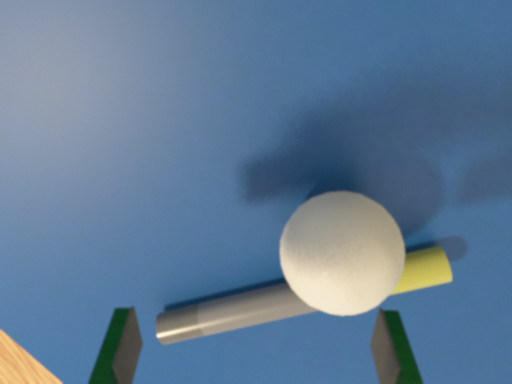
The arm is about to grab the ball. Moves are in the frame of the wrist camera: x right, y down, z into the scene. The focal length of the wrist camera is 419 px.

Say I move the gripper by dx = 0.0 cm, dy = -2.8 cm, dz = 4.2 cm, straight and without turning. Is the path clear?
No

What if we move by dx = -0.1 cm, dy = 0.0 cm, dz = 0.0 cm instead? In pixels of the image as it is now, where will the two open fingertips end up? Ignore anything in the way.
(135, 325) and (369, 327)
